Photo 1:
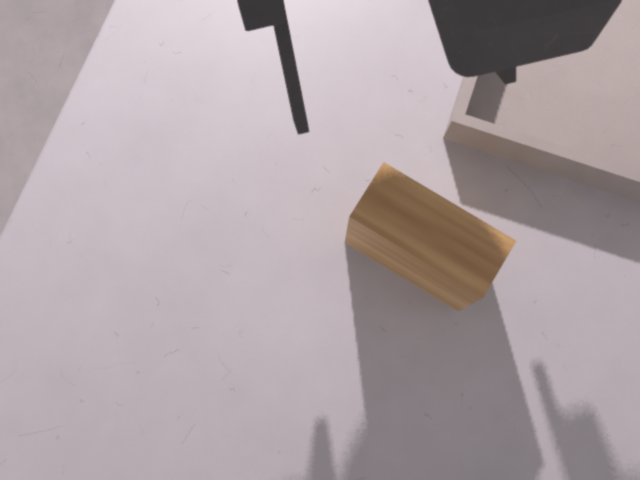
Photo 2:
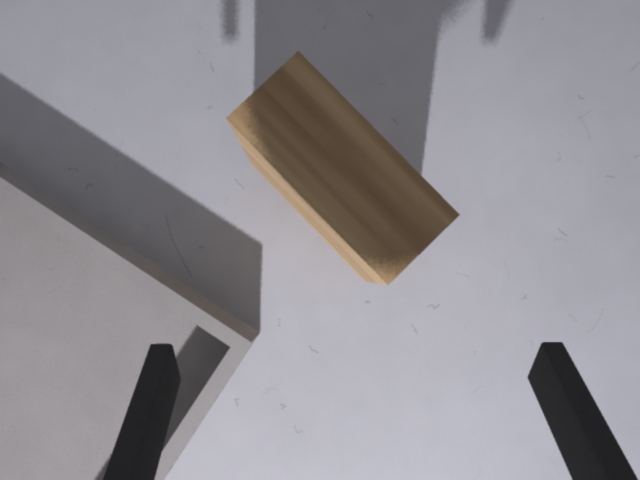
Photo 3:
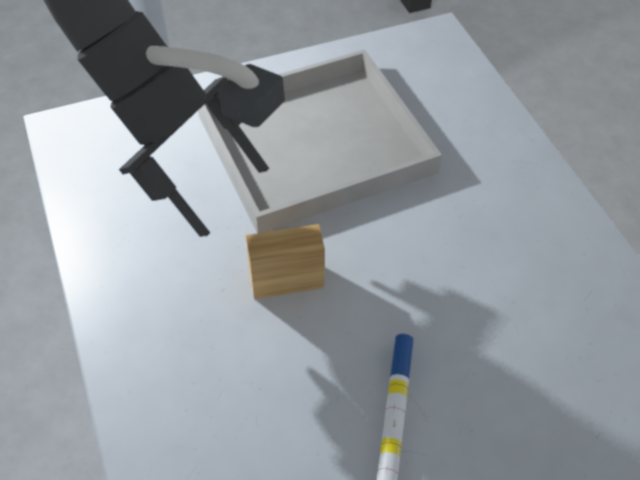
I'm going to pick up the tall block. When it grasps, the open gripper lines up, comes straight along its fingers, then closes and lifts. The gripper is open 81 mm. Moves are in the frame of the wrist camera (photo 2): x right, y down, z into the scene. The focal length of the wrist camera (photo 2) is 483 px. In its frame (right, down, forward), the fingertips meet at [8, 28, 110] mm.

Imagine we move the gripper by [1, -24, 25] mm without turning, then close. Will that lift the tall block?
No.

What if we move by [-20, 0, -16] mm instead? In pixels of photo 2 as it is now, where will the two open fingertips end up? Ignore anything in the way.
[45, 384] and [466, 381]

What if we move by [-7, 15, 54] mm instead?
[203, 366] and [442, 364]
